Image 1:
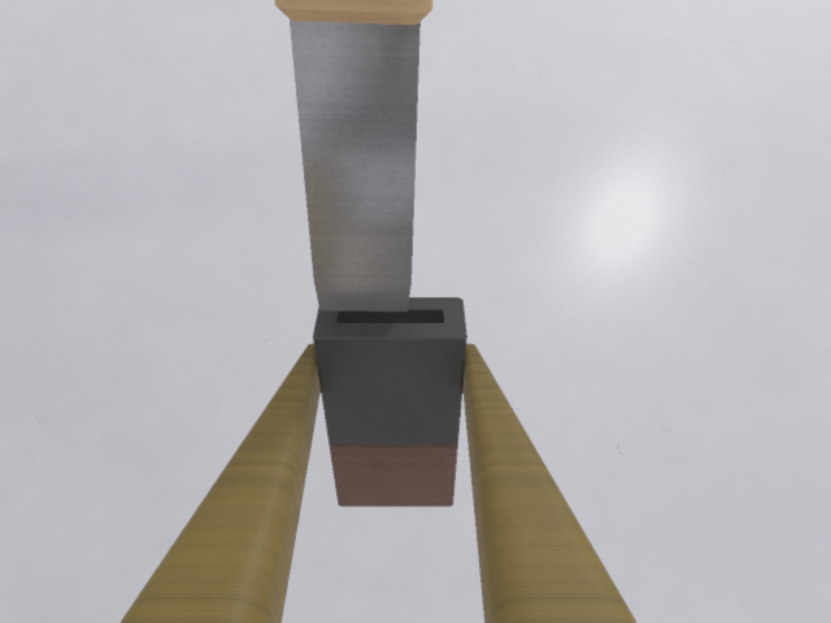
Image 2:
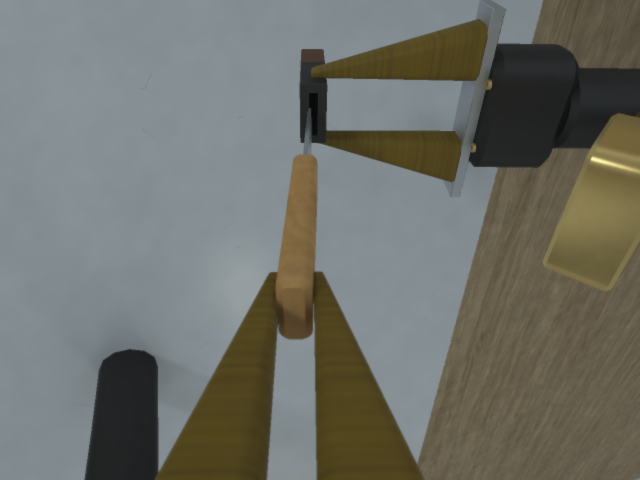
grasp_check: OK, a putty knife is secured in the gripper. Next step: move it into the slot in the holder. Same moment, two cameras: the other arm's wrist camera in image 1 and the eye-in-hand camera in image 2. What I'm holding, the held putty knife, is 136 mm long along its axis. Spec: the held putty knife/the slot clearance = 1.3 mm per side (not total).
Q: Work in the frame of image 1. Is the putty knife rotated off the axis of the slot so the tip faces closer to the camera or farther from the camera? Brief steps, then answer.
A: If it were straight, the putty knife would be seen about 50° from end-on
It's seen about 52° from end-on
Its rear end leans 52 - 50 = 2° farther from the camera, so its tip points closer to the camera
So: Closer
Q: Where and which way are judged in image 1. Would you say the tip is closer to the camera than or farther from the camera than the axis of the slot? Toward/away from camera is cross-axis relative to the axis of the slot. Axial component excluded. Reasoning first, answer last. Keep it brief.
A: Image 1: tip at (363, 309), slot at (390, 316)
Image 2: tip at (309, 125), slot at (313, 114)
Let g be the gap along the axis, d the offset away from image 1's camera, and s the offset to the right in image 1
s ≈ -5.7 mm
In image 1 it looks 1.6 mm out along the axis: 0.76 g + 0.65 d + 0.02 s = 1.6
In image 2 it looks -1.9 mm across the axis (right is positive): -1.0 d - 0.05 s = -1.9
Solving: g = 0.4 mm, d = 2.2 mm
So: Farther
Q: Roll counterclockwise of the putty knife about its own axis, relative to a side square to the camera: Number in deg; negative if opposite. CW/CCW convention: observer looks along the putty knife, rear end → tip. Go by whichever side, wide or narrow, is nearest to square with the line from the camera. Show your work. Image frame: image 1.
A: Across its tip, its midline runs from (320, 309) to (407, 310)
Square to the camera, that would run from (319, 311) to (407, 308)
So it's rolled about 4° clockwise
So: -4
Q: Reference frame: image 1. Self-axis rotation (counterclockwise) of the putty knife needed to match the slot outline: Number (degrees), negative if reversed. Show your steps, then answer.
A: Across its tip, its midline runs from (320, 309) to (407, 310)
Matched to the slot, that would run from (320, 308) to (407, 310)
So it's rolled about 1° counterclockwise
So: -1
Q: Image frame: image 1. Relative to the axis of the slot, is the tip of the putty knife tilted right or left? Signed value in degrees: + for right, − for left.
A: -2
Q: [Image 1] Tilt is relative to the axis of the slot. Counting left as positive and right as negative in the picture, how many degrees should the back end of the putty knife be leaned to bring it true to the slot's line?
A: 2°
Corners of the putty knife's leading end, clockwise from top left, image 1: (320, 307), (407, 308), (407, 311), (319, 310)
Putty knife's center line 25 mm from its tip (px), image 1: (360, 206)
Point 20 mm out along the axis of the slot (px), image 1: (388, 238)
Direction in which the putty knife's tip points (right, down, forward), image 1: [-0.03, 0.80, 0.61]
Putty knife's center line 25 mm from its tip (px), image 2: (308, 145)
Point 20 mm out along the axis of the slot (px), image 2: (313, 131)
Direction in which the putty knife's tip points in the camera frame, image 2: [0.02, -0.58, 0.81]
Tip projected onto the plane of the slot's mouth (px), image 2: (309, 125)
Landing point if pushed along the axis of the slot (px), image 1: (364, 311)
